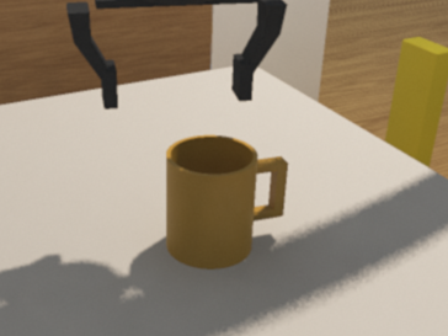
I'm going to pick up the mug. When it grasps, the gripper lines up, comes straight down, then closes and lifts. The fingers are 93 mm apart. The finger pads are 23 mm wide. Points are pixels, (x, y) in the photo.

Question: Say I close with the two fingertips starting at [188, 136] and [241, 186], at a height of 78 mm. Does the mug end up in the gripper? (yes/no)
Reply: yes
